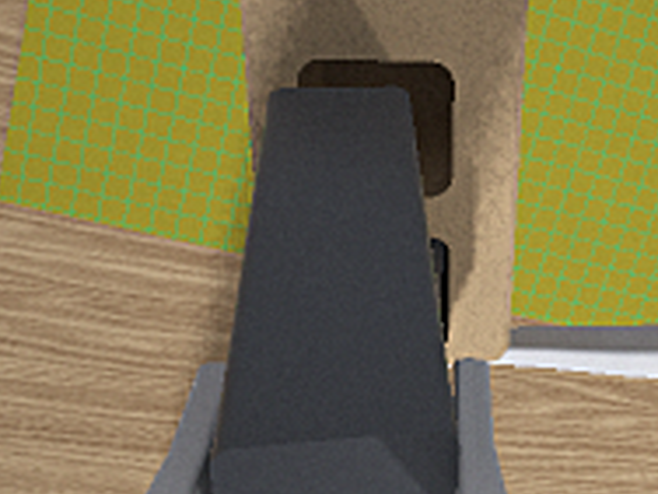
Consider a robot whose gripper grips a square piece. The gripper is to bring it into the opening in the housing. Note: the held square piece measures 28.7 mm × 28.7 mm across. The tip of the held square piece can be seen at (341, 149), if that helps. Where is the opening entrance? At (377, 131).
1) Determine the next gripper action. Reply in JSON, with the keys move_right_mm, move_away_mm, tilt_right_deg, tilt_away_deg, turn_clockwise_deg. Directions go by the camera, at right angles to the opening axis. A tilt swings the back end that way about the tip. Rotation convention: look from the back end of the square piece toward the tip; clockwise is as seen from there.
{"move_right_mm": 6.8, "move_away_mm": -3.1, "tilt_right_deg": -6, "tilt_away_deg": -1, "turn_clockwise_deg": 0}

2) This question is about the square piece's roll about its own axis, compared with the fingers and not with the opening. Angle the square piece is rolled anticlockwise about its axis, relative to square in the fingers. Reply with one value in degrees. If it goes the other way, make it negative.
0

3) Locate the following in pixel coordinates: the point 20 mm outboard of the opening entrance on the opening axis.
(371, 174)

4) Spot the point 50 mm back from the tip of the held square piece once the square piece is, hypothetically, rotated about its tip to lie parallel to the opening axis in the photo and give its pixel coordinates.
(312, 283)

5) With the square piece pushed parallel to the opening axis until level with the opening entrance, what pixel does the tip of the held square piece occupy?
(343, 138)

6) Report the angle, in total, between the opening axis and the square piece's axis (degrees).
6°
